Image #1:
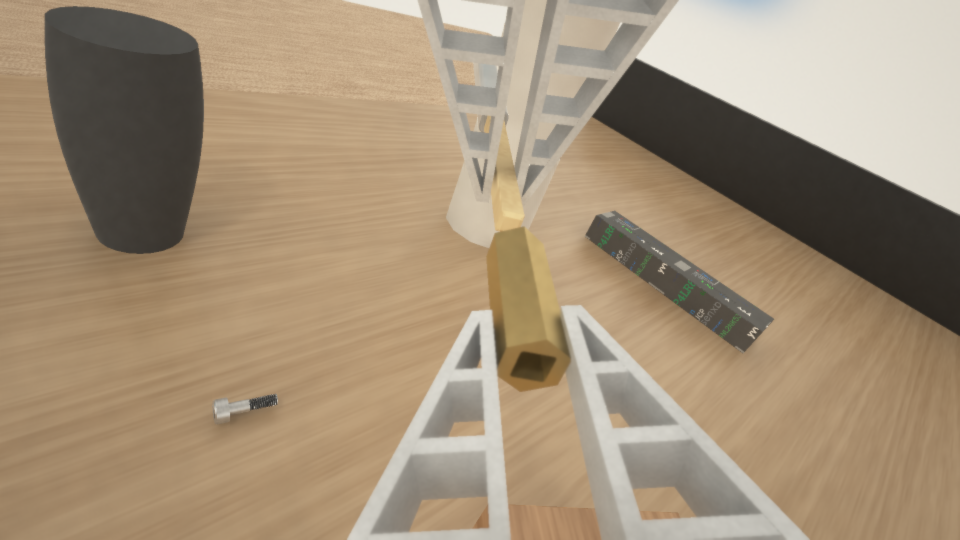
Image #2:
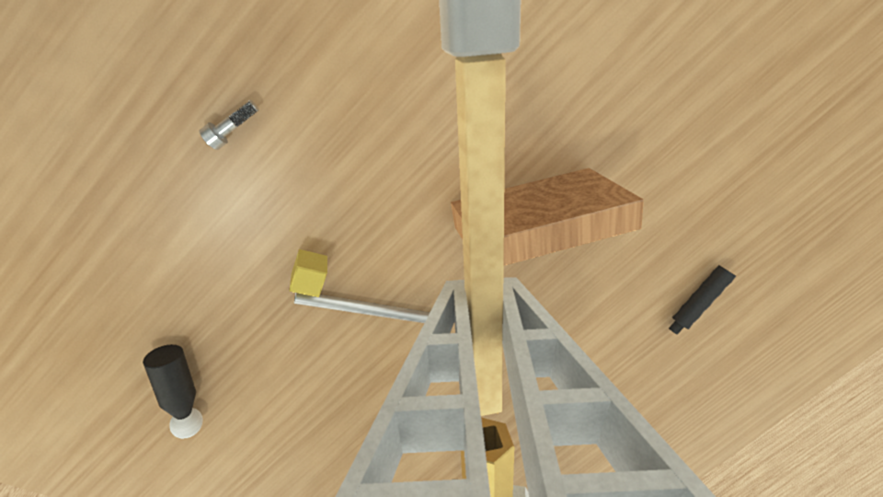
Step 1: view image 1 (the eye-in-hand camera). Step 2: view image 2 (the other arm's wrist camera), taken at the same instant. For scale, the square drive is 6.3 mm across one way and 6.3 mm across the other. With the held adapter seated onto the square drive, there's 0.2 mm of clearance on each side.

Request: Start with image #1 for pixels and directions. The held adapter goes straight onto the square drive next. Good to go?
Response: Yes. It's lined up and straight, so slide it straight on.

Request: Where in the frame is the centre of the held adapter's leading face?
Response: [514, 249]

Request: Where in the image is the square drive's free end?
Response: [510, 225]

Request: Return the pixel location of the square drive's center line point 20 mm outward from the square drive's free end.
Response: [517, 270]

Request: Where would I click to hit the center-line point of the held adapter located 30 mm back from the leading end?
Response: [528, 337]

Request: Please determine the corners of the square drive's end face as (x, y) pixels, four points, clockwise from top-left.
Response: [503, 214], [522, 218], [516, 235], [497, 231]

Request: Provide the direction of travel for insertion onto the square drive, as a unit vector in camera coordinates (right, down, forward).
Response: [-0.03, -0.59, 0.80]

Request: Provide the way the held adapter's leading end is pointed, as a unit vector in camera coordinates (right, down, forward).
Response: [-0.02, -0.59, 0.81]

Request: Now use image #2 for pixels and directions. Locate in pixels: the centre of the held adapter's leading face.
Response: [486, 438]

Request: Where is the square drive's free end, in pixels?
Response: [485, 406]

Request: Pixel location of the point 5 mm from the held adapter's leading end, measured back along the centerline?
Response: [486, 451]

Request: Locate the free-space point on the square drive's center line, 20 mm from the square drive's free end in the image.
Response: [486, 460]

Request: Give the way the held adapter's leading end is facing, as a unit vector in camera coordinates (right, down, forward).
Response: [-0.06, -0.87, -0.49]

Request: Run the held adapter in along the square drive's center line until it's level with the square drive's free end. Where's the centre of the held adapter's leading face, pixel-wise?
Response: [485, 406]

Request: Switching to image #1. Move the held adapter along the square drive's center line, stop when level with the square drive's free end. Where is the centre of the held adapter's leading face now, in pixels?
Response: [510, 225]

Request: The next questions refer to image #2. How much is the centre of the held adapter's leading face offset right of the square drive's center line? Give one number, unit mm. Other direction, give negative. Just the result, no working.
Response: 0
